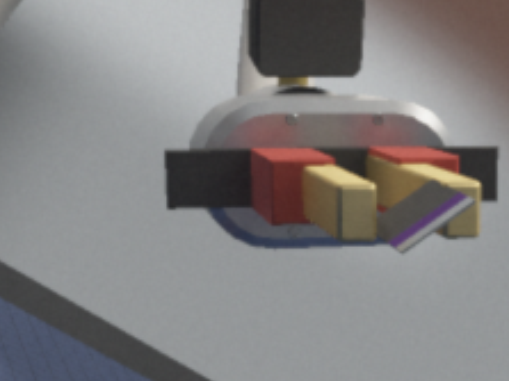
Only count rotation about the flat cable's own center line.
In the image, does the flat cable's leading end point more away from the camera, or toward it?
toward
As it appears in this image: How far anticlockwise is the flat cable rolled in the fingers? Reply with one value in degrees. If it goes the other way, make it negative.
31
